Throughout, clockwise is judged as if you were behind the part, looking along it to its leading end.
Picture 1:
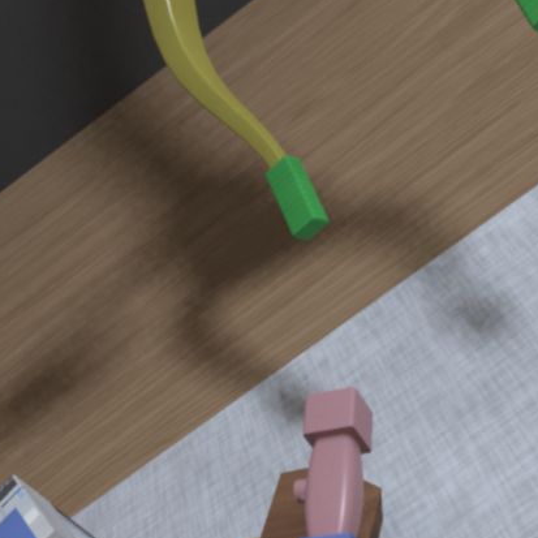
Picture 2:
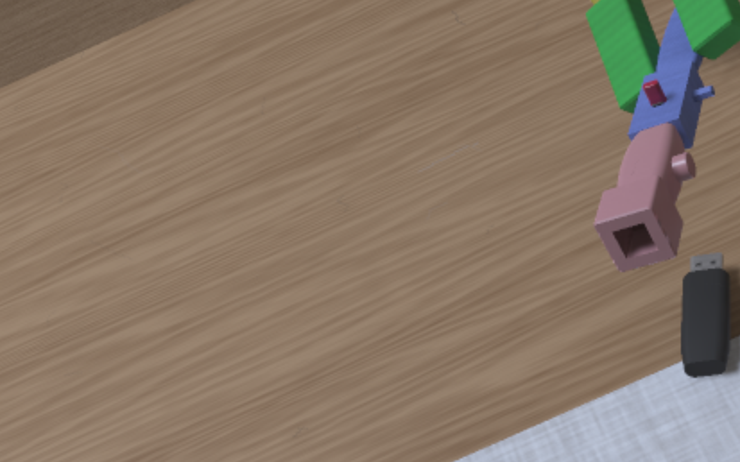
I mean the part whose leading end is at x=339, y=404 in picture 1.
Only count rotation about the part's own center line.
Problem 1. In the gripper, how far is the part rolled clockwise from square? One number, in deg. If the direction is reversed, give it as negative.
-19

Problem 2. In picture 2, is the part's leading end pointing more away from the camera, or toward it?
toward
